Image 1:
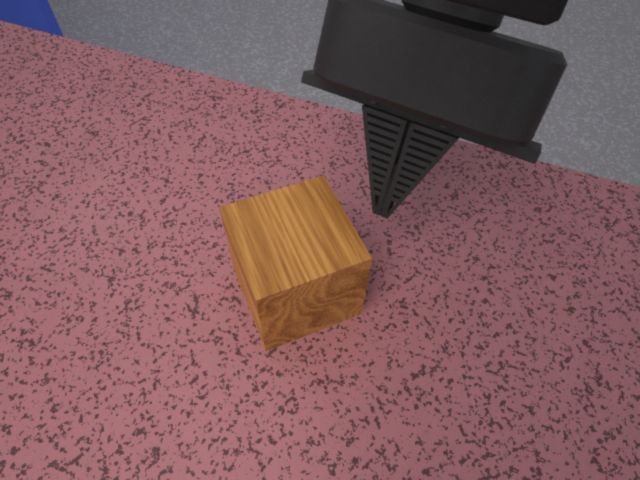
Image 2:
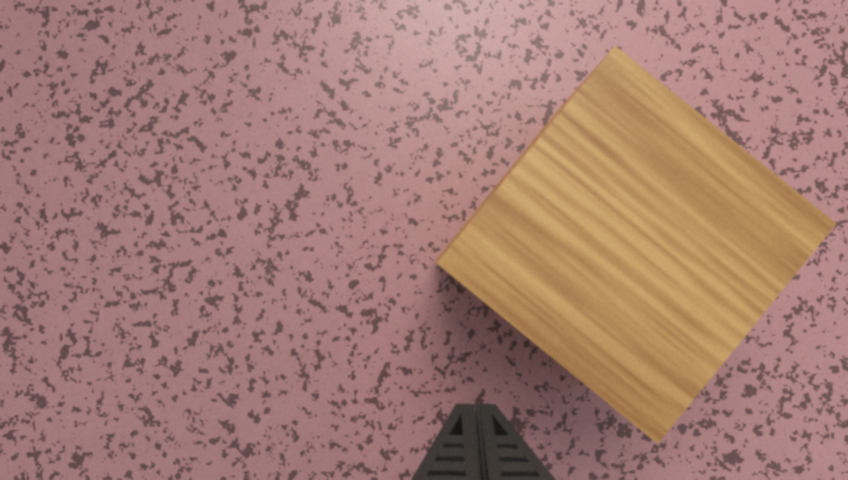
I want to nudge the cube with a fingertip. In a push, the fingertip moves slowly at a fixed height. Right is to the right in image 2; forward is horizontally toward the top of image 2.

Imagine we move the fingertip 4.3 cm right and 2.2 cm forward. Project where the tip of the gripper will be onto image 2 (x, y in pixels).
(665, 322)

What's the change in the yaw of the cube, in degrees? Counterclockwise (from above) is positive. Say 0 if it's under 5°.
31
